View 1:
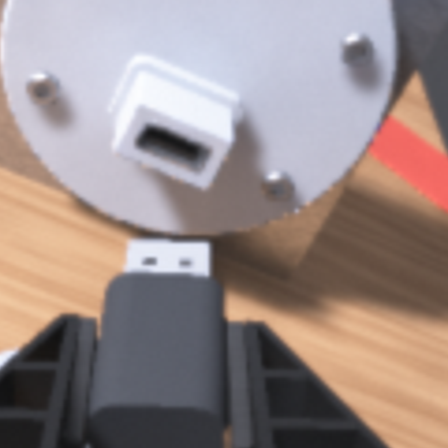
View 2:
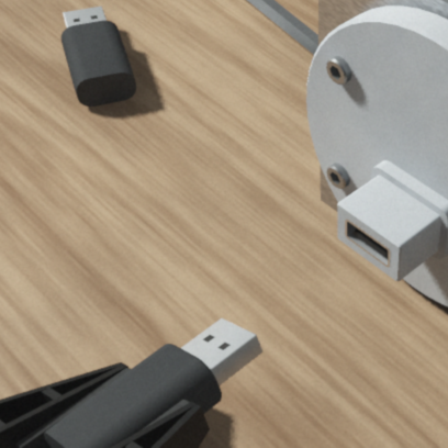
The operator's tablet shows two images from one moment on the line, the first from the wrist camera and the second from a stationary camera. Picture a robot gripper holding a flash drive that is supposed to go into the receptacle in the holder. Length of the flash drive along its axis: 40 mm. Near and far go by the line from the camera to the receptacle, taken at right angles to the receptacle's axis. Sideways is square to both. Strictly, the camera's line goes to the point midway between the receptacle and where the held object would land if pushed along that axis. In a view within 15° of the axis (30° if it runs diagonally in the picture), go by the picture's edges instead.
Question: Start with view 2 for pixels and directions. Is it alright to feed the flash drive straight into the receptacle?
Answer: No. Roll the flash drive 22° clockwise, as seen from its back end. Then push it straight in.
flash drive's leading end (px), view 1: (168, 253)
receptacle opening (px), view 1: (173, 147)
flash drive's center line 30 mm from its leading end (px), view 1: (159, 384)
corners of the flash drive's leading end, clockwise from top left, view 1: (129, 238), (209, 242), (207, 267), (128, 263)
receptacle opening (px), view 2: (367, 243)
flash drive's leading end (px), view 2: (242, 334)
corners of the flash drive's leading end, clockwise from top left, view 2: (221, 317), (256, 334), (264, 352), (229, 334)
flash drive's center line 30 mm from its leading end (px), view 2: (116, 429)
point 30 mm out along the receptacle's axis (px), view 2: (263, 319)
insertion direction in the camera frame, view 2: [0.68, -0.48, 0.56]
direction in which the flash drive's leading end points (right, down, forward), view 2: [0.68, -0.50, 0.54]
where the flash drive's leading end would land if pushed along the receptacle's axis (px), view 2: (367, 242)
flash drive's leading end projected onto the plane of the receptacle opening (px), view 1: (173, 146)
